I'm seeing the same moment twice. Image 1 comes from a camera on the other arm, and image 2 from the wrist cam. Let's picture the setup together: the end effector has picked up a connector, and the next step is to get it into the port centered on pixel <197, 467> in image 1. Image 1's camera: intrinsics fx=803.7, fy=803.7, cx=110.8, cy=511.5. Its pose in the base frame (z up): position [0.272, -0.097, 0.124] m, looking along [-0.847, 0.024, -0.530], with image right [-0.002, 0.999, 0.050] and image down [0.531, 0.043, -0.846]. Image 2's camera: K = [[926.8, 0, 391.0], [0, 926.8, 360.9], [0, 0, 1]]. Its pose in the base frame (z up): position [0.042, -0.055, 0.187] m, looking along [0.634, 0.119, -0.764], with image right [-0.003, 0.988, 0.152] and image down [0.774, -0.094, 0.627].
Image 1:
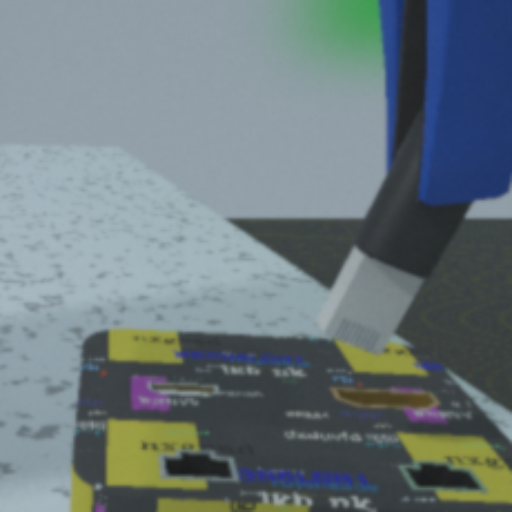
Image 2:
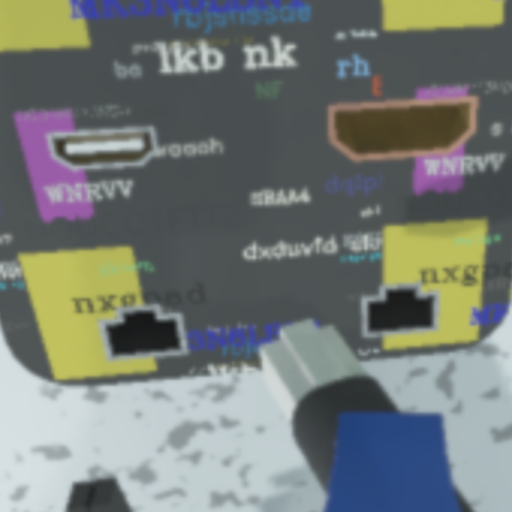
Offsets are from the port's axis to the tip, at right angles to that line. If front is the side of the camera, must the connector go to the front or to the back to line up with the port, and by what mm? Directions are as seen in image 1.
To the front, 16.9 mm.

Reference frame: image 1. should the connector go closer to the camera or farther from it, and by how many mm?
closer to the camera, 16.9 mm

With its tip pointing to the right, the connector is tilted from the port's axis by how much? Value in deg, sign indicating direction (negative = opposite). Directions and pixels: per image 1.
-17

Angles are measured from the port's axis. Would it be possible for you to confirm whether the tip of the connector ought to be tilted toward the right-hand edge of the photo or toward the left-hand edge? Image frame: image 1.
It ought to be tilted toward the right-hand edge.

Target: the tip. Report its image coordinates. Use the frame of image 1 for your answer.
[346, 339]

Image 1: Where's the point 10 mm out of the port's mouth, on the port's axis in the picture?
[203, 418]

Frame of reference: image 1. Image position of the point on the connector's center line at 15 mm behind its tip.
[389, 261]

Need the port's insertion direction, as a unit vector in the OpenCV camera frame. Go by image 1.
[-0.05, 0.85, 0.53]

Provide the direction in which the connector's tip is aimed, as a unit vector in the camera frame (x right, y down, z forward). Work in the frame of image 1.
[-0.35, 0.79, 0.50]

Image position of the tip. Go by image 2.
[297, 351]

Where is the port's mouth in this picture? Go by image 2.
[143, 337]

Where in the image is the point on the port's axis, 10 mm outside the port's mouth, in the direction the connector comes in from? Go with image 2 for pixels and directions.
[140, 373]

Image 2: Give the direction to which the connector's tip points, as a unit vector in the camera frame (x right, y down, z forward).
[-0.44, -0.57, 0.69]

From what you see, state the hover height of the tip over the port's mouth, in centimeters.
2.20

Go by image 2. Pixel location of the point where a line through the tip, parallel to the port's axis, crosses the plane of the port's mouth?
[287, 271]

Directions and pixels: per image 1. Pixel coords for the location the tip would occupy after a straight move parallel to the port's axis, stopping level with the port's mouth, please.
[324, 446]
